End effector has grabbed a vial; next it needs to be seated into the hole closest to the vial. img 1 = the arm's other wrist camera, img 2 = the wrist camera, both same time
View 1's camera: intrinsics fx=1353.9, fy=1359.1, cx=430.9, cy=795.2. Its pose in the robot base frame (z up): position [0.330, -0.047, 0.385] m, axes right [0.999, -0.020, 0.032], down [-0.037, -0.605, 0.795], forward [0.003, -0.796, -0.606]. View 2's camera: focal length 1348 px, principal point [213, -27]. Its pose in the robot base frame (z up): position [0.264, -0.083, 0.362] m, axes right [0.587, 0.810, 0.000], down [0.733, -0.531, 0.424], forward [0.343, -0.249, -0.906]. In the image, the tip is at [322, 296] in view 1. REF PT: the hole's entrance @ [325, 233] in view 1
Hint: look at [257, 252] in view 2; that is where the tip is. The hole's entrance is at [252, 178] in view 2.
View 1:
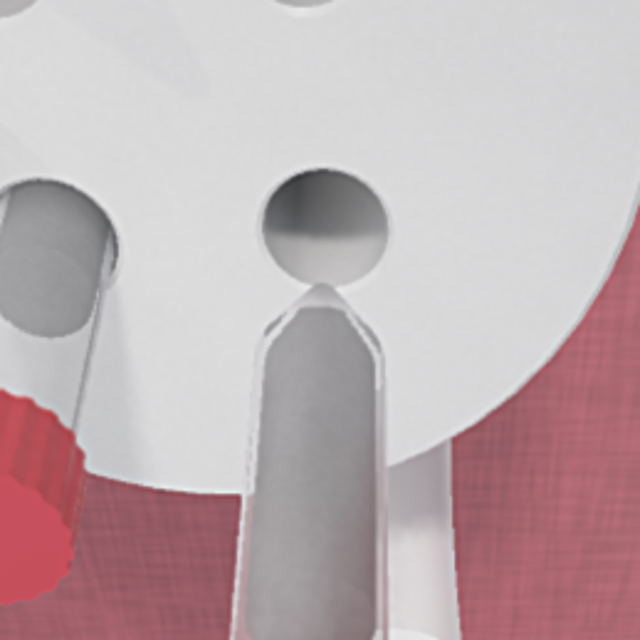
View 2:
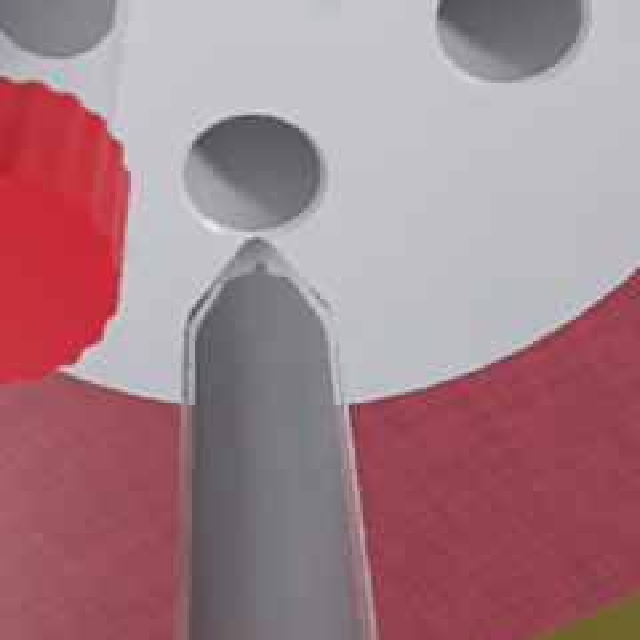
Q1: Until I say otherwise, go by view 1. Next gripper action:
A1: It's lined up and straight, so slide it straight in.
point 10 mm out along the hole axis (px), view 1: [323, 290]
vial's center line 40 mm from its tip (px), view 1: [312, 592]
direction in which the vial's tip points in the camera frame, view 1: [-0.03, -0.79, 0.61]
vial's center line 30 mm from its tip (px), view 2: [270, 537]
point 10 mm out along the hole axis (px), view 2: [255, 244]
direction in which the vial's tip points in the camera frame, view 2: [0.00, -0.42, 0.91]
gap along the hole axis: 11.4 mm
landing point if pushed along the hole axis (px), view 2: [253, 176]
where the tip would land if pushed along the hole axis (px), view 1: [324, 232]
